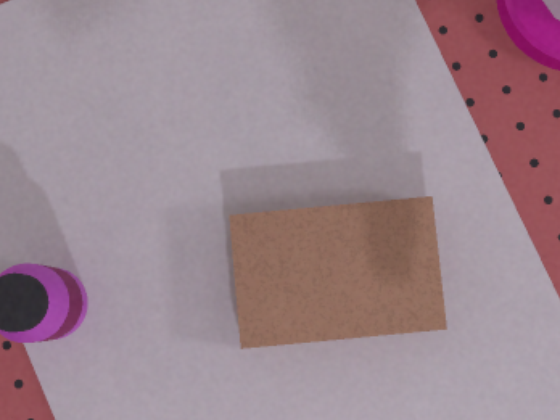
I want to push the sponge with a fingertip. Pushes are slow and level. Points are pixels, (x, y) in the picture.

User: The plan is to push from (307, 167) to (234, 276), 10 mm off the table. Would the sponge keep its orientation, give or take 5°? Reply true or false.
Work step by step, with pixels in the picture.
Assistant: In the picture, it goes mostly down.
The center of mass is at (336, 272).
The push's line passes left of the center of mass.
Pushing down, left of the center of mass, turns it counterclockwise.
Answer: false
